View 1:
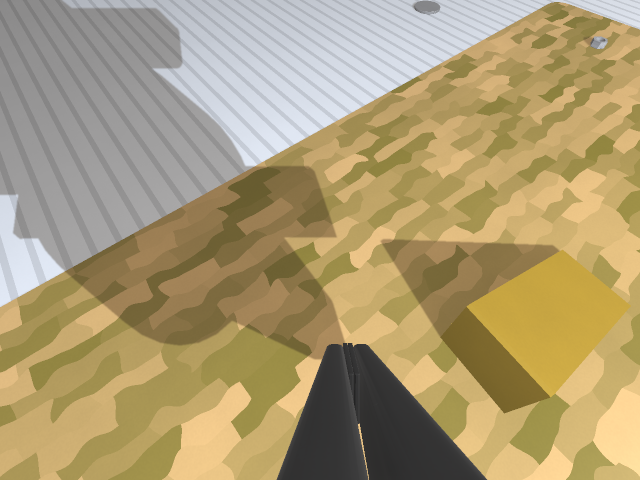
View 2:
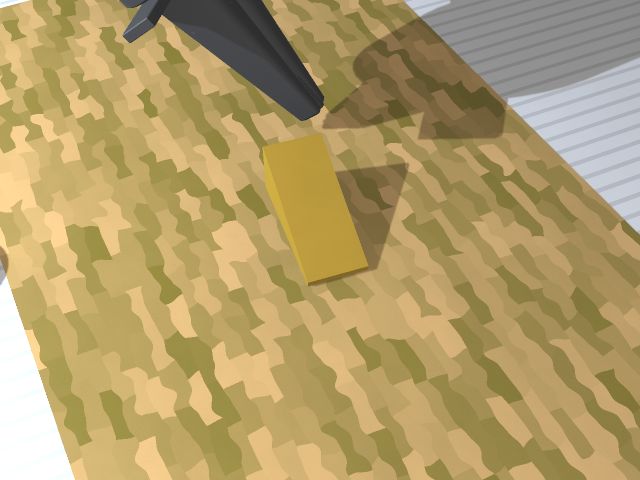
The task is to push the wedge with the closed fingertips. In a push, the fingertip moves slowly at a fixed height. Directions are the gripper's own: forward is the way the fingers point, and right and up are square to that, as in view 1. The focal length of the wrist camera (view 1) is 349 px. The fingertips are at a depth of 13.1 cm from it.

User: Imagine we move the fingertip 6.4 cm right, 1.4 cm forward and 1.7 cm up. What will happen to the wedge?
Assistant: It slides, and turns clockwise by about 20° (seen from above).

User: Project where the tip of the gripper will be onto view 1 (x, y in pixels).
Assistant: [502, 308]
